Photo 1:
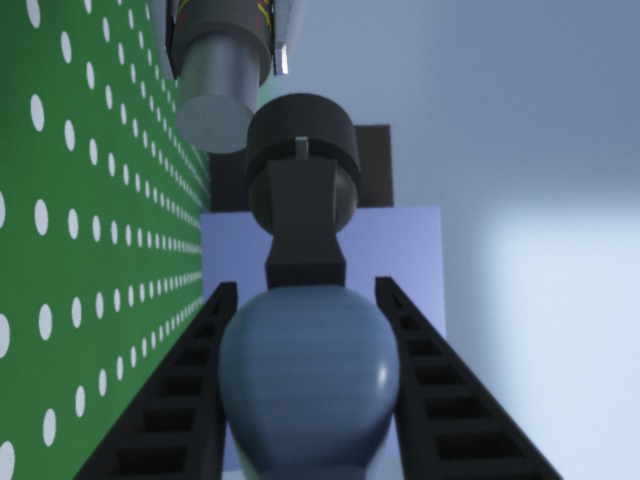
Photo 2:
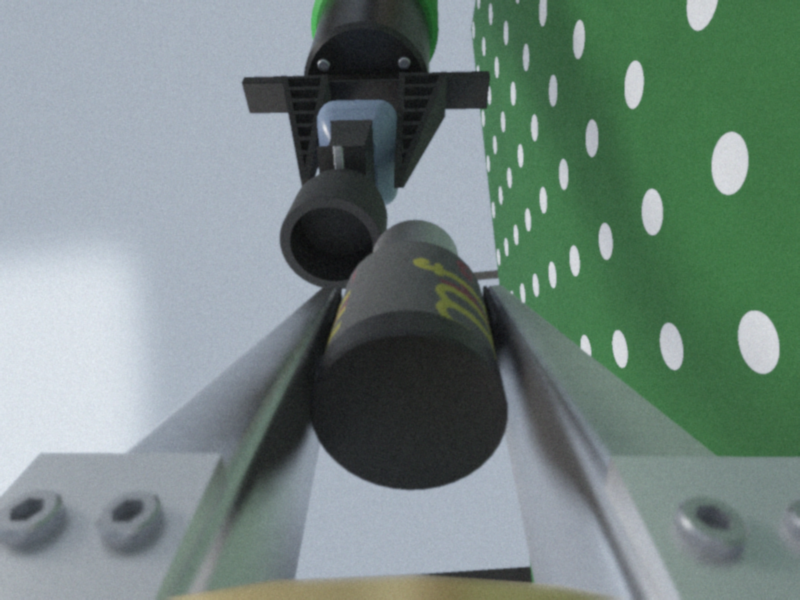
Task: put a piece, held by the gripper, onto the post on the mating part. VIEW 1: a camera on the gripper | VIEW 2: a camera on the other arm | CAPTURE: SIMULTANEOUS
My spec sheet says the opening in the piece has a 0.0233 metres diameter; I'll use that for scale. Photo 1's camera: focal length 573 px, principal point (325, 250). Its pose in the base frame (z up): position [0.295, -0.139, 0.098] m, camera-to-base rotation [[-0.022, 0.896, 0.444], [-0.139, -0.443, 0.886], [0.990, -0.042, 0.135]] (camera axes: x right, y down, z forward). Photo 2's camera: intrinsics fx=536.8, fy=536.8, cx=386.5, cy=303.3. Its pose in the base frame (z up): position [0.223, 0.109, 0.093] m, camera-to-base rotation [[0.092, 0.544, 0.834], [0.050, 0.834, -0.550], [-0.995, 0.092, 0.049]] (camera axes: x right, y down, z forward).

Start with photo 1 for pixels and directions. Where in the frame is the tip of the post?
(217, 125)

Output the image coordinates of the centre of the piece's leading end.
(301, 138)

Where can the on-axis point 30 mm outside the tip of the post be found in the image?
(210, 212)

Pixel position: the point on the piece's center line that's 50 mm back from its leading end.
(306, 284)

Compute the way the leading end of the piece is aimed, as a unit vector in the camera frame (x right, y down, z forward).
[-0.05, -0.76, 0.65]

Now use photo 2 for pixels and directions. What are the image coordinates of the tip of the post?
(415, 261)

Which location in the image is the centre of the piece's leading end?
(331, 245)

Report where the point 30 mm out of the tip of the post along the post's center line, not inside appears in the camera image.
(416, 226)

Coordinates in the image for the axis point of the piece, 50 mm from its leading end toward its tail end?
(351, 179)

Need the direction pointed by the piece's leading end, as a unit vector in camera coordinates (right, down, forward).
[-0.06, 0.56, -0.83]

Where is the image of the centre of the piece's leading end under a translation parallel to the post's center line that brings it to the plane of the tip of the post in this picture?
(327, 255)

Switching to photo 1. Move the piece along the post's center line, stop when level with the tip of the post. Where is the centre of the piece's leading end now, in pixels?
(300, 119)

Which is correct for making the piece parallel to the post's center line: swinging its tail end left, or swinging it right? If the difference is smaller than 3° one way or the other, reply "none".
none

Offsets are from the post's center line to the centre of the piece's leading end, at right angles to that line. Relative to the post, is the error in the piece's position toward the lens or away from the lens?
Toward the lens

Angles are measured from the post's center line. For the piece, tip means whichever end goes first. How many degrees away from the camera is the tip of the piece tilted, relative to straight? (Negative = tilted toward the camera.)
8.2°

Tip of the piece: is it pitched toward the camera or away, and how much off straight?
Away, 8.2°

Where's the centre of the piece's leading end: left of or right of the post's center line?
Right

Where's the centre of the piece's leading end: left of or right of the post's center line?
Right
